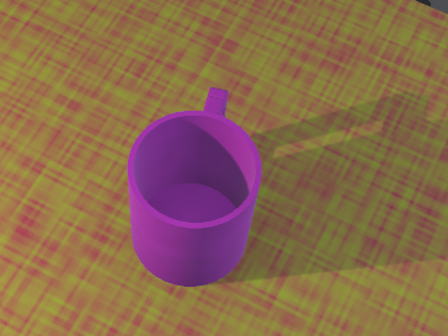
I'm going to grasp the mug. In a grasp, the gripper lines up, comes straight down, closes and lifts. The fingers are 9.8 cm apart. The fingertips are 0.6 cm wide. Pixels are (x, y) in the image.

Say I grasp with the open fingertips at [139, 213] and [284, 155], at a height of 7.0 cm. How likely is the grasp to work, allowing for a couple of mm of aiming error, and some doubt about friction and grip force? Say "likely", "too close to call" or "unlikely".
too close to call
